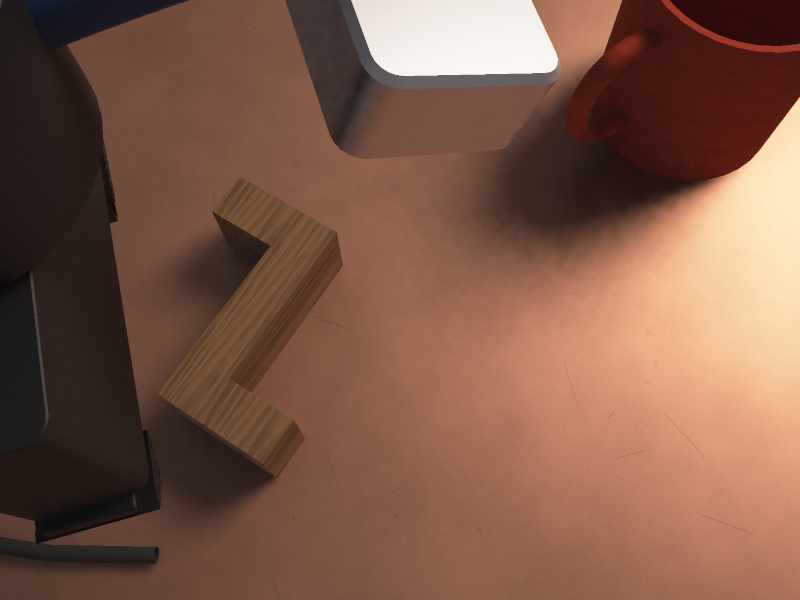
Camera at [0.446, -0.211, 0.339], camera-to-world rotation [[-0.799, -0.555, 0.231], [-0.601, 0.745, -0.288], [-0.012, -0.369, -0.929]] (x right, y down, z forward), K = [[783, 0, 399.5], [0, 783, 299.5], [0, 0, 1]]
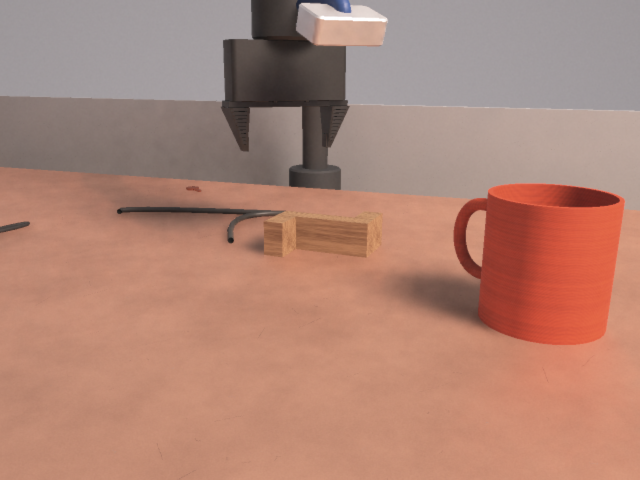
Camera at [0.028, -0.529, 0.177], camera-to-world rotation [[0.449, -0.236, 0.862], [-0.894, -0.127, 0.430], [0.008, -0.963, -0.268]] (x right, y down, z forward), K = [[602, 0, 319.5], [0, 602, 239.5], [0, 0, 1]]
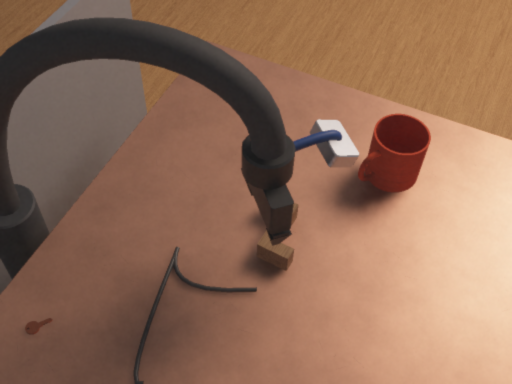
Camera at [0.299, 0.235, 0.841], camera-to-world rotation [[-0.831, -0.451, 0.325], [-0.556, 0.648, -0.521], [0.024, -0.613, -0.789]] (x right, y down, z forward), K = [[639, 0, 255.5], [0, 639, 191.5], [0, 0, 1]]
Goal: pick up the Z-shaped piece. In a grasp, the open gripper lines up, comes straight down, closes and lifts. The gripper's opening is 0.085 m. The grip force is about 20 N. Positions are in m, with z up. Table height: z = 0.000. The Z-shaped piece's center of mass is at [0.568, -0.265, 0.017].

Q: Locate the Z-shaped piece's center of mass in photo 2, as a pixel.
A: [324, 233]
